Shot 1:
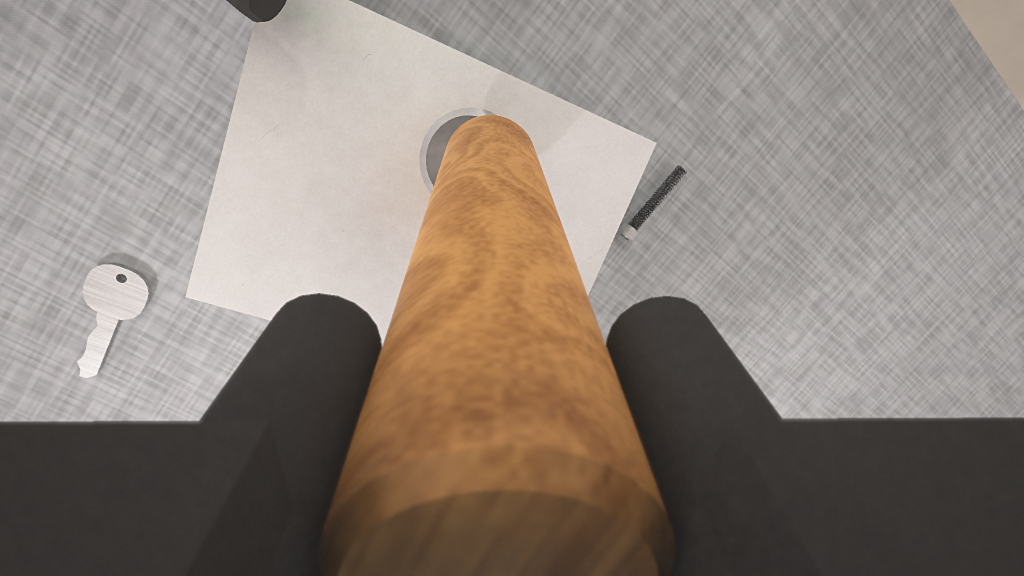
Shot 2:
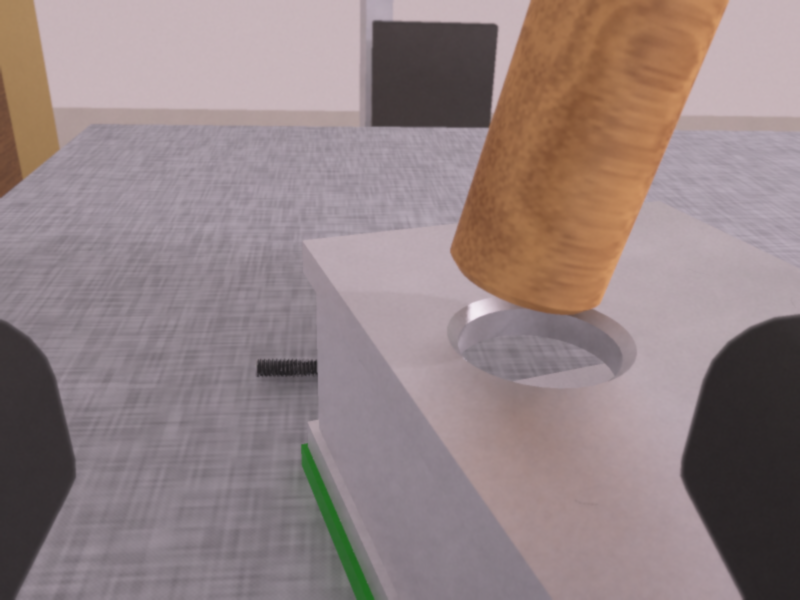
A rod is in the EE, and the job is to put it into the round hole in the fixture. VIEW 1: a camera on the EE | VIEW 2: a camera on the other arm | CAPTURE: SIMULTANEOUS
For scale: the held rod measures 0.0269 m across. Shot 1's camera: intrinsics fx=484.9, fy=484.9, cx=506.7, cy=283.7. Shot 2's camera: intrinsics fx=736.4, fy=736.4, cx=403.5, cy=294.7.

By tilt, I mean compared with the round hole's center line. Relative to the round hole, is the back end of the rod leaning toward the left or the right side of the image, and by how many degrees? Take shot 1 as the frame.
Toward the left side, 8 degrees
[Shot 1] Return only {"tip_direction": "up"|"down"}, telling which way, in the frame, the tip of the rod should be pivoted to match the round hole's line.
{"tip_direction": "down"}
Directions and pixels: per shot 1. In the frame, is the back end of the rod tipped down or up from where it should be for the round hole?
down
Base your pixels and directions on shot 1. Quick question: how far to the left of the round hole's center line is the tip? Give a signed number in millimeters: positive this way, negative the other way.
-4.6
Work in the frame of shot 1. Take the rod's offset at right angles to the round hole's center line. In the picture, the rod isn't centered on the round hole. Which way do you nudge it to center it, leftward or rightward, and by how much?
Leftward, 4.6 mm
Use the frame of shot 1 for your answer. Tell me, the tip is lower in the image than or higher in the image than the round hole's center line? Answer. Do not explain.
Higher
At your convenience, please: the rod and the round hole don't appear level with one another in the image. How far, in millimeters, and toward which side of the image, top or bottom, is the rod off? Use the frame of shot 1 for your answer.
Toward the top, 0.8 mm
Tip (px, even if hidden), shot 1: (490, 161)
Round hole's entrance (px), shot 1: (472, 162)
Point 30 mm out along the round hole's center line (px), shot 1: (484, 169)
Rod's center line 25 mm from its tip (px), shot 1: (491, 186)
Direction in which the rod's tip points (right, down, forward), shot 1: [-0.04, -0.48, 0.88]
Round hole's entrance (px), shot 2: (540, 336)
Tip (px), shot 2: (522, 281)
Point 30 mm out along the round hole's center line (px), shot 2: (562, 168)
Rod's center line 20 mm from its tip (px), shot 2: (563, 171)
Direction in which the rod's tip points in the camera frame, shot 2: [-0.27, 0.88, 0.39]
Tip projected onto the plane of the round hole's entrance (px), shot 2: (516, 328)
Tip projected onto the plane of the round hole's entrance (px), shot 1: (486, 159)
